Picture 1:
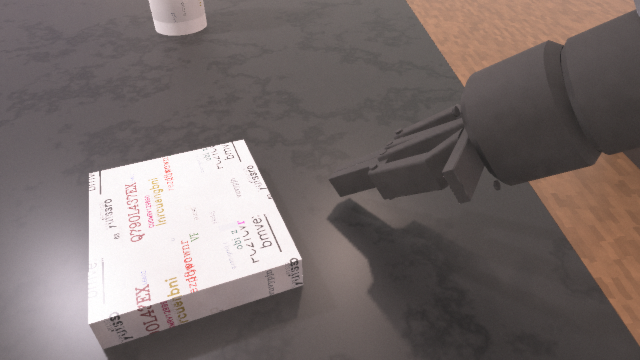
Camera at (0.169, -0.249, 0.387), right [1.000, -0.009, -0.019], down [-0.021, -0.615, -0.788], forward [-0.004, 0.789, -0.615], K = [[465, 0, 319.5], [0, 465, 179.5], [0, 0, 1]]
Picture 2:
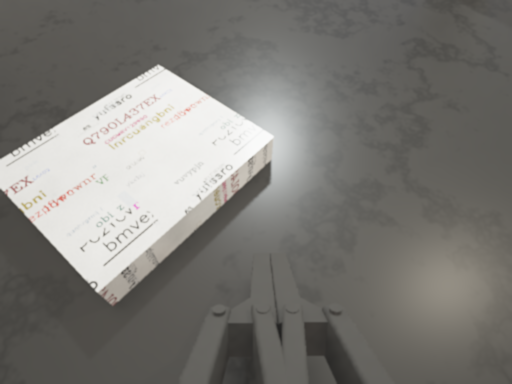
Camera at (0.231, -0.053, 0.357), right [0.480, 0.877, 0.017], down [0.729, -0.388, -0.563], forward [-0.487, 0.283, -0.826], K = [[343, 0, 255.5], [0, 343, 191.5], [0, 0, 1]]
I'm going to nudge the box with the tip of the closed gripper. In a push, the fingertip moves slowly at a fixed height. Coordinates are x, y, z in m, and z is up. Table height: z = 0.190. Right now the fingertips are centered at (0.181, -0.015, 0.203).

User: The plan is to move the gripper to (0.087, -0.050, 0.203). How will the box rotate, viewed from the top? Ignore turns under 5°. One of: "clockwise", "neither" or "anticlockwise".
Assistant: neither
